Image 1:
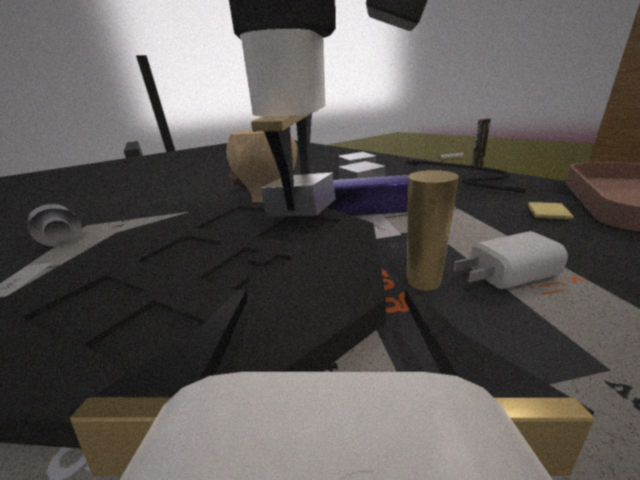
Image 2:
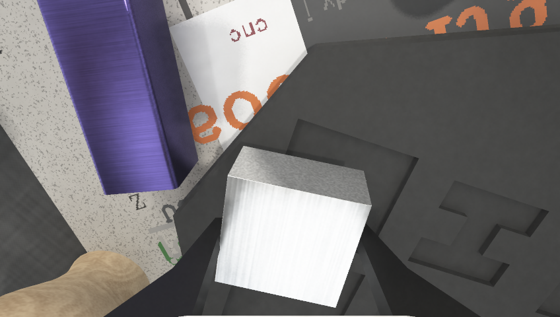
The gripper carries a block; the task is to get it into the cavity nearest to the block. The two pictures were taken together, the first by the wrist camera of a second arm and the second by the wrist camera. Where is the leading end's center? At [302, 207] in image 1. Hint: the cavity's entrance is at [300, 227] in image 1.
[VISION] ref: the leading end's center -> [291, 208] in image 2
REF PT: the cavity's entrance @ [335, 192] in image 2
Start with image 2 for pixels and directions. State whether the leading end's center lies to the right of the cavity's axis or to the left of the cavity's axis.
Left

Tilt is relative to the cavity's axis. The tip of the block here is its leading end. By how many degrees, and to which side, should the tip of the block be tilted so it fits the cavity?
3° to the left

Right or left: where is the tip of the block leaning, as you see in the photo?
right

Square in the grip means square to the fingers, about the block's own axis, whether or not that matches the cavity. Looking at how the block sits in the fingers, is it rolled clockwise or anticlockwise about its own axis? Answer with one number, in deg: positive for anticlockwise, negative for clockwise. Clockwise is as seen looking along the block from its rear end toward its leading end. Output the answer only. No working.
-10

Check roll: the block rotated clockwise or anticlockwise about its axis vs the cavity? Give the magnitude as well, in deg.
8 degrees anticlockwise

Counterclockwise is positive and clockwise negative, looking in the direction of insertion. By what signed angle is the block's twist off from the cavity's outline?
+8°

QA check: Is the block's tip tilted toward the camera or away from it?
The tip is tilted 3° toward the camera.

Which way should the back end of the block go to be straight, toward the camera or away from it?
Toward the camera, by 3°.
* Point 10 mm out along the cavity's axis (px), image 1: [299, 216]
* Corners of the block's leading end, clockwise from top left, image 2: [243, 145], [363, 170], [333, 262], [230, 240]
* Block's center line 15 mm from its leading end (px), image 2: [288, 231]
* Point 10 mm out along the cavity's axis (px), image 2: [337, 204]
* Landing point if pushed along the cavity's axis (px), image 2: [292, 195]
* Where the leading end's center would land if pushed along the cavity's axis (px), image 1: [303, 218]

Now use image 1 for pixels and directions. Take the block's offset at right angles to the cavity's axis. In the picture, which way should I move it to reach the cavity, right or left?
left
